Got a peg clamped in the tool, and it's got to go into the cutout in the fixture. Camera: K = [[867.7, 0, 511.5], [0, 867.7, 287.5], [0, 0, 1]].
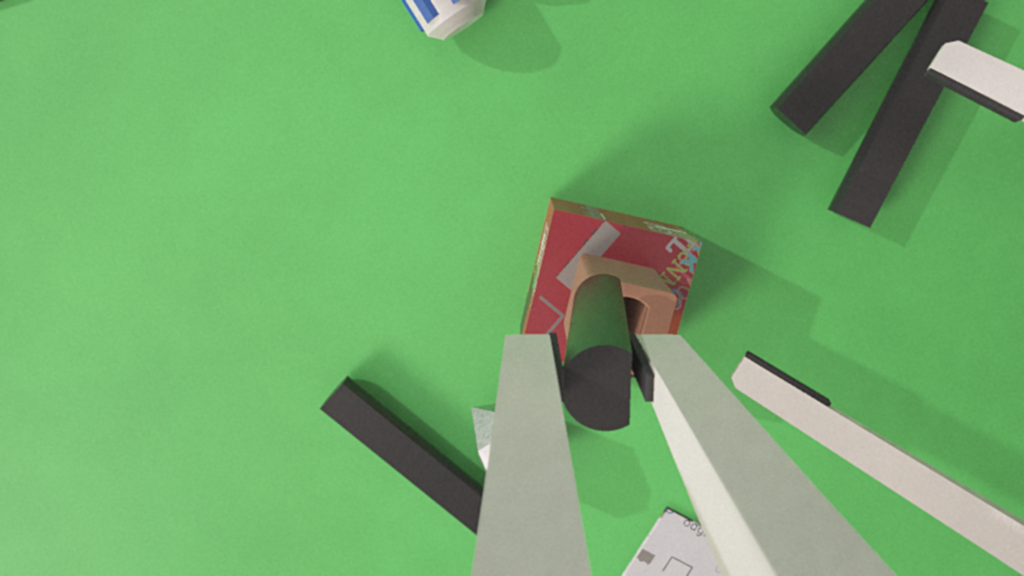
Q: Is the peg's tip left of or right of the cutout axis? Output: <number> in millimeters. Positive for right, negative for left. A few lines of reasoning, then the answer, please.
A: Tip at [602, 303], cutout at [622, 327]
Gap along the axis ≈ 8.9 mm
Pushed straight in, it lands at [599, 293]
Its miss has a component of 24.5 px left
Scale that way ≈ 4.45 px/mm
Offset = 24.5 / 4.45 = 5.5 mm
Answer: -5.5
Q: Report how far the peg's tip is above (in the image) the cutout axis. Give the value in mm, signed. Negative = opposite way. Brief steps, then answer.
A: Tip at [602, 303], cutout at [622, 327]
Gap along the axis ≈ 8.9 mm
Pushed straight in, it lands at [599, 293]
Its miss has a component of 33.9 px up in the image
Scale that way ≈ 4.32 px/mm
Offset = 33.9 / 4.32 = 7.8 mm
Answer: 7.8
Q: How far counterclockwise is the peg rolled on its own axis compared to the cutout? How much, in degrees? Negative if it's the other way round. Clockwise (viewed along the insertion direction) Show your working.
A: Across its tip, its midline runs from [579, 302] to [626, 303]
Matched to the cutout, that would run from [580, 297] to [625, 308]
So it's rolled about 13° counterclockwise
Answer: 13
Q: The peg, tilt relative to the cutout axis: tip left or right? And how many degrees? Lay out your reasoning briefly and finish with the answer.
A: Tip at [602, 303]
50 mm back along its center line: [604, 362]
If it were straight, that would be at [632, 375]
The difference has a component of 27.8 px left
At about 6.35 px/mm, that's 27.8 / 6.35 = 4.4 mm
Its tail end leans asin(4.4 / 50) = 5° that way, so its tip points right
Answer: 5 degrees right
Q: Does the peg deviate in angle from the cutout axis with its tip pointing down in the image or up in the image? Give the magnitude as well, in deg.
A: 2 degrees down
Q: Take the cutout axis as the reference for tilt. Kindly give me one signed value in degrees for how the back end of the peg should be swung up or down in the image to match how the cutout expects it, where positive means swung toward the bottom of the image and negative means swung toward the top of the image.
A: +2°
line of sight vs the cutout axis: 16 degrees
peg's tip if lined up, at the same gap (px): [627, 338]
